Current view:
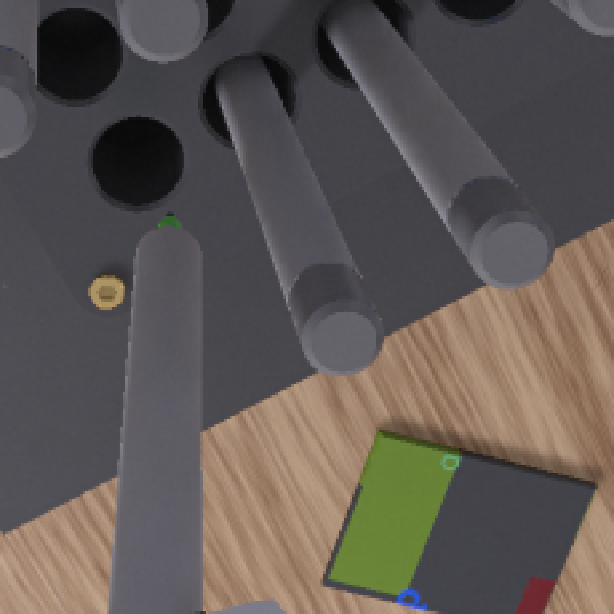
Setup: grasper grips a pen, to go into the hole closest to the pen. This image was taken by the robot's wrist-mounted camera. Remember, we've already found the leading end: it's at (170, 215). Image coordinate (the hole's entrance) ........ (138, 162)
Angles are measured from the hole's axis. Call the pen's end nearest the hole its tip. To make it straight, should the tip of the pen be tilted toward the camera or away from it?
The tip should be tilted 3° away from the camera.

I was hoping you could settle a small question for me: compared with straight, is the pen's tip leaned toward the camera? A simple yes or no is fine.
Yes

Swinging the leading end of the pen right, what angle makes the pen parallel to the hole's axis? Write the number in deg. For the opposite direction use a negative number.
-5

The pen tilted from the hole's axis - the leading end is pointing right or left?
right

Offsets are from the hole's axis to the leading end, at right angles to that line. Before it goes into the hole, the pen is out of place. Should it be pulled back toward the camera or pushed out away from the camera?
Pushed out

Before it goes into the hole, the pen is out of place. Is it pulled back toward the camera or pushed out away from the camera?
Pulled back

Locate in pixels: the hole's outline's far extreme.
(146, 206)

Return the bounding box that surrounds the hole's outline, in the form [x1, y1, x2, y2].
[92, 118, 184, 206]

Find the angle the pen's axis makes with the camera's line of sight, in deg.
22 degrees

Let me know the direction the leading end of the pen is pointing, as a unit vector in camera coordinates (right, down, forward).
[0.06, -0.44, 0.89]

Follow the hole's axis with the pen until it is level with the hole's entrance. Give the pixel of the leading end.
(158, 153)

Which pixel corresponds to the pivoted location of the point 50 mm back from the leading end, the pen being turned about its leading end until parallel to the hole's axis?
(194, 343)
